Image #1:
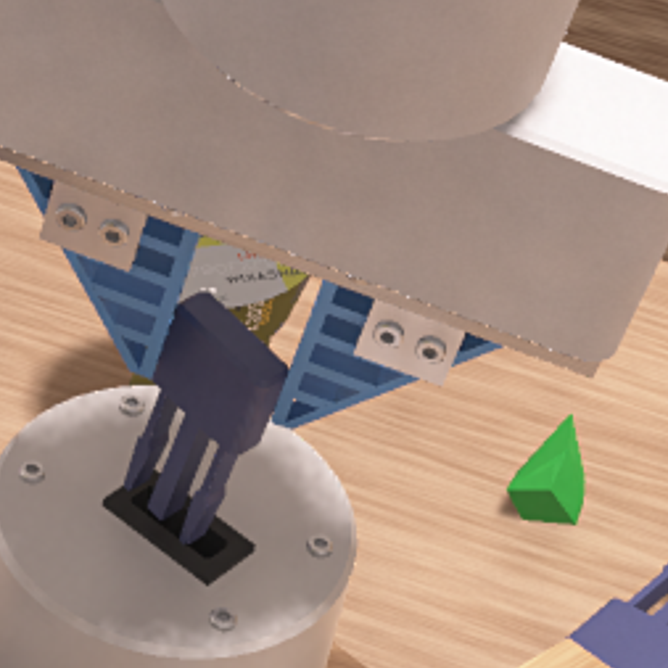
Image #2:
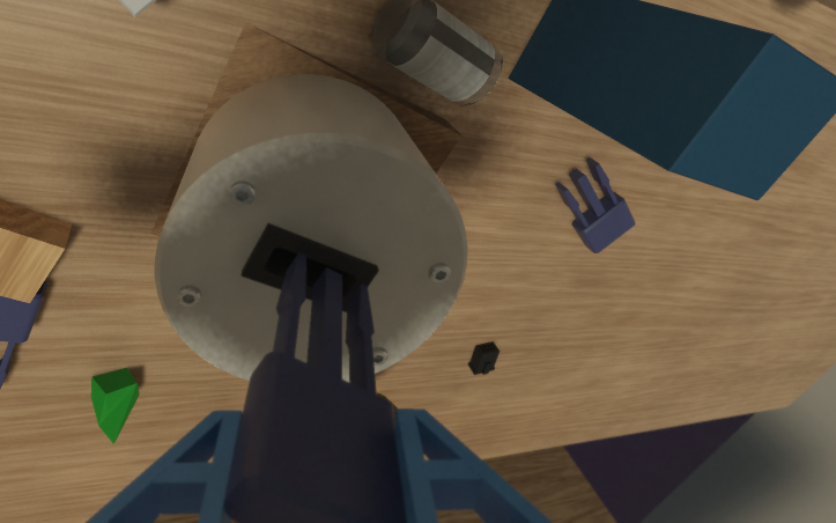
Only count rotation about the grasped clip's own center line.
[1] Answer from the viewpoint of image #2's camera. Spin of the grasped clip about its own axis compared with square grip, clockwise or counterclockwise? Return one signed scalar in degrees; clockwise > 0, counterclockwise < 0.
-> 30
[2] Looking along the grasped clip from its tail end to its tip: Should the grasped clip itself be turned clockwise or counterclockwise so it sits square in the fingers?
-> Counterclockwise
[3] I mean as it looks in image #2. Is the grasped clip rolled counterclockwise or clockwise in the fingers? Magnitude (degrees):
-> 30° clockwise
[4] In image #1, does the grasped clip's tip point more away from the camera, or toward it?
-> Away
